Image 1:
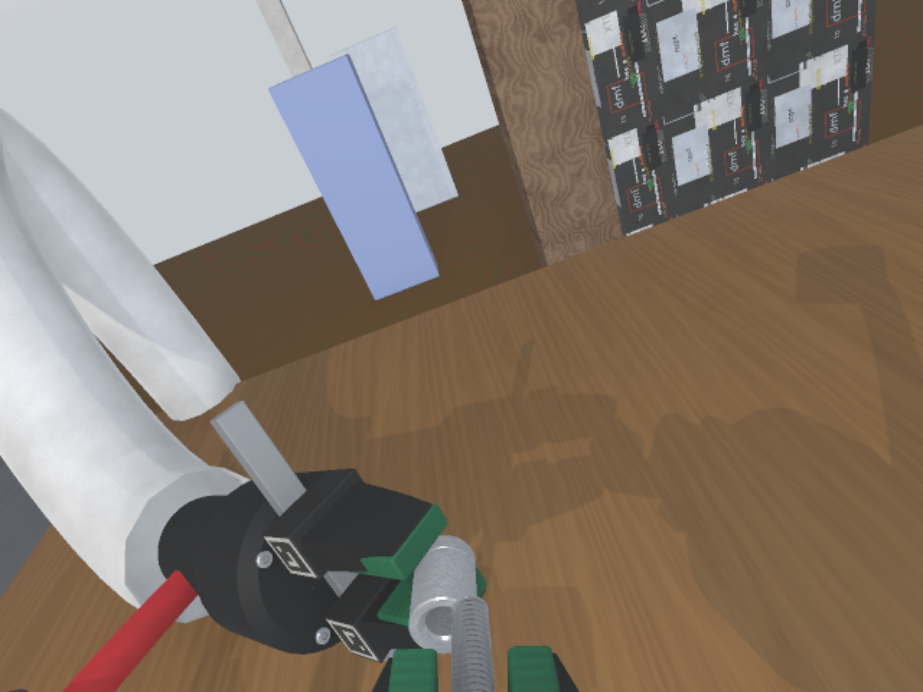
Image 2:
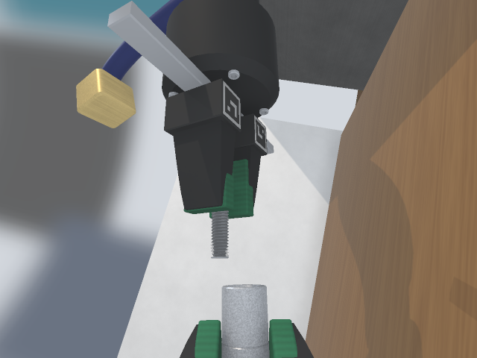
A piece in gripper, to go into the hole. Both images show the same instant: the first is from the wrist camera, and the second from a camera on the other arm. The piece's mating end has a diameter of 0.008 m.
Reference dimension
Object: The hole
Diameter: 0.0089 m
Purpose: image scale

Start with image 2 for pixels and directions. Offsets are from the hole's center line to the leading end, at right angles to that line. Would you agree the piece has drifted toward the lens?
No
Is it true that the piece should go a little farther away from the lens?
No
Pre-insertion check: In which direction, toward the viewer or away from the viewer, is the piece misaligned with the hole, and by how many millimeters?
Away from the viewer, 12.5 mm
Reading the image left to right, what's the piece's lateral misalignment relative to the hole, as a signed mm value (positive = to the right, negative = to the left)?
-9.7 mm
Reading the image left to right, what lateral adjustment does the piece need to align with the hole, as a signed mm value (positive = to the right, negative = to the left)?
+9.7 mm
